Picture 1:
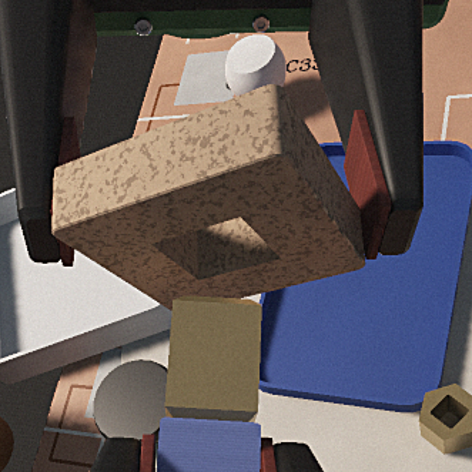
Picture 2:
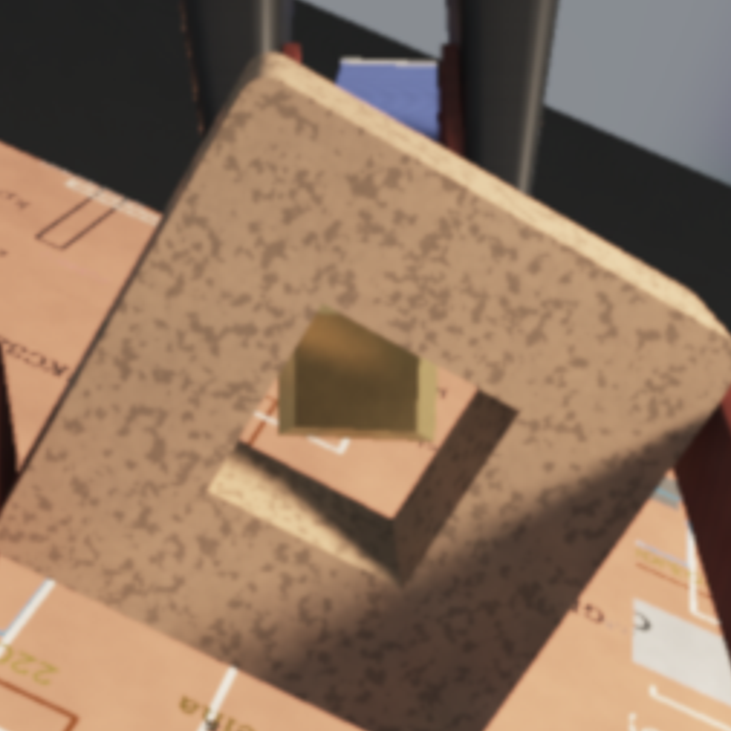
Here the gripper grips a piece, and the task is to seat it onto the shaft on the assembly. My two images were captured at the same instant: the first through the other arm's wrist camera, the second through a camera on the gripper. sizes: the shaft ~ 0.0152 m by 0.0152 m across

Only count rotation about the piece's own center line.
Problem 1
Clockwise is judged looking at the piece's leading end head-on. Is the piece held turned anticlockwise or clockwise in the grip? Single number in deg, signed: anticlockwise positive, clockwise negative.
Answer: 29.3

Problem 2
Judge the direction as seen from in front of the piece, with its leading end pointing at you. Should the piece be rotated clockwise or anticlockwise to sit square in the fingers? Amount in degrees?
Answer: 29.3° clockwise

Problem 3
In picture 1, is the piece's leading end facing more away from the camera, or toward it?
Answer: Toward

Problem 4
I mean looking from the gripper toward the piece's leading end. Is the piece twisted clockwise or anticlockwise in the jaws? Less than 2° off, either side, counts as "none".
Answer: Clockwise
